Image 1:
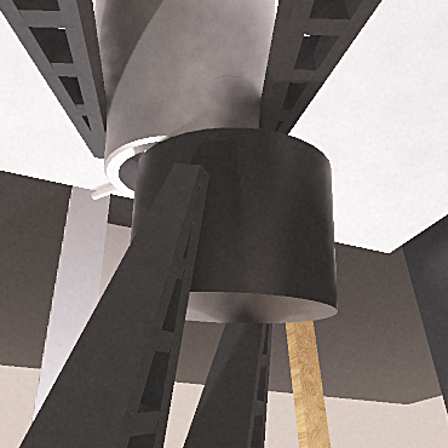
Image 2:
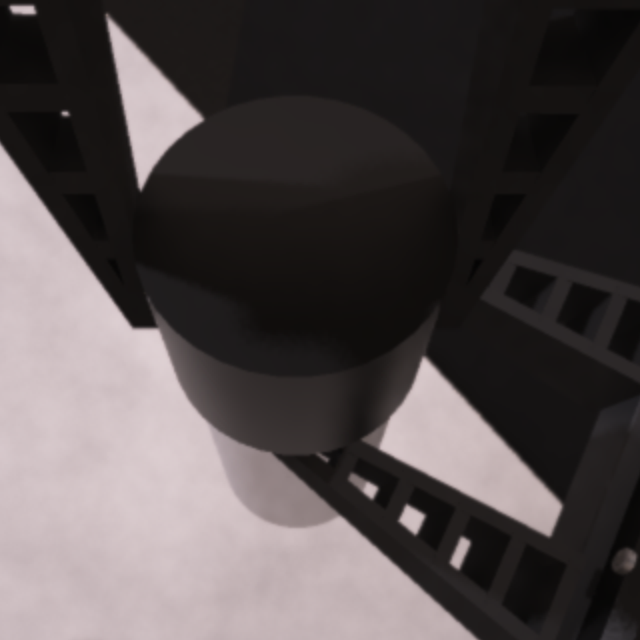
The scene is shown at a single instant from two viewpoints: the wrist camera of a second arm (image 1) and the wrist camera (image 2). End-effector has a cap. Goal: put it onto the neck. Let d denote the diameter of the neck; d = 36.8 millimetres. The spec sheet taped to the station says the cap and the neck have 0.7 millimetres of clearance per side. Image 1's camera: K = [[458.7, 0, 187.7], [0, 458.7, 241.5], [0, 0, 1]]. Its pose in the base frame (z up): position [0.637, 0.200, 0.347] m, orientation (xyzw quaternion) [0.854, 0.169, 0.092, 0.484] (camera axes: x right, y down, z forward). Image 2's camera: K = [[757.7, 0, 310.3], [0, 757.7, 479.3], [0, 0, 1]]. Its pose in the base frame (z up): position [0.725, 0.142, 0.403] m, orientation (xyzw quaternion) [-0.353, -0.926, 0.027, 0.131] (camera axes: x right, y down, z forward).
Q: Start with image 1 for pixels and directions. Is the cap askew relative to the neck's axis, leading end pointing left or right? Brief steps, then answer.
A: Leading end at x=232, y=176
30 mm back along its center line: x=228, y=308
If it were straight, that would be at x=234, y=308
The difference has a component of 4.9 px left
At about 4.83 px/mm, that's 4.9 / 4.83 = 1.0 mm
Its rear end leans asin(1.0 / 30) = 2° that way, so its leading end points right
Answer: Right
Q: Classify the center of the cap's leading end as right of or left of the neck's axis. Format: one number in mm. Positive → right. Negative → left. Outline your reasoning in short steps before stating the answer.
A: Leading end at x=232, y=176, neck at x=181, y=178
Gap along the axis ≈ 1.8 mm
Pushed straight on, it lands at x=231, y=169
Its miss has a component of 50.1 px right
Scale that way ≈ 4.29 px/mm
Offset = 50.1 / 4.29 = 11.7 mm
Answer: 11.7
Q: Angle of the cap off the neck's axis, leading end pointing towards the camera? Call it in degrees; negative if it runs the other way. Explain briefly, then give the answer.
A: If it were straight, the cap would be seen about 64° from end-on
It's seen about 65° from end-on
Its rear end leans 65 - 64 = 1° away from the camera, so its leading end points towards the camera
Answer: 1
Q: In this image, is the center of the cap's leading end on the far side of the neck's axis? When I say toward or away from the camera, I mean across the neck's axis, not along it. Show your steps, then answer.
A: Image 1: leading end at x=232, y=176, neck at x=181, y=178
Image 2: leading end at x=296, y=336, neck at x=297, y=275
Let g be the gap along the axis, d the offset away from image 1's camera, and s the offset to the right in image 1
s ≈ 11.7 mm
In image 1 it looks -0.7 mm out along the axis: 0.9 g + 0.43 d - 0.03 s = -0.7
In image 2 it looks -0.2 mm across the axis (right is positive): -0.92 d - 0.39 s = -0.2
Solving: g = 1.9 mm, d = -4.7 mm
Answer: No
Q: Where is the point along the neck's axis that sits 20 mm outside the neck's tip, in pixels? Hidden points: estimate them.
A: x=180, y=258
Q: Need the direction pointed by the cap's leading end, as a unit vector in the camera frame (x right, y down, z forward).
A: [0.05, -0.96, 0.28]
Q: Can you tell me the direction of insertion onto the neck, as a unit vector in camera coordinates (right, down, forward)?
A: [0.02, -0.95, 0.30]
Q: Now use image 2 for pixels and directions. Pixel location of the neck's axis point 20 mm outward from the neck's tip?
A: x=297, y=207
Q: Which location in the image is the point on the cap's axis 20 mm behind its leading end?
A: x=296, y=271
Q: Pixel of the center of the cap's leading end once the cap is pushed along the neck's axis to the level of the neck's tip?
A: x=296, y=340
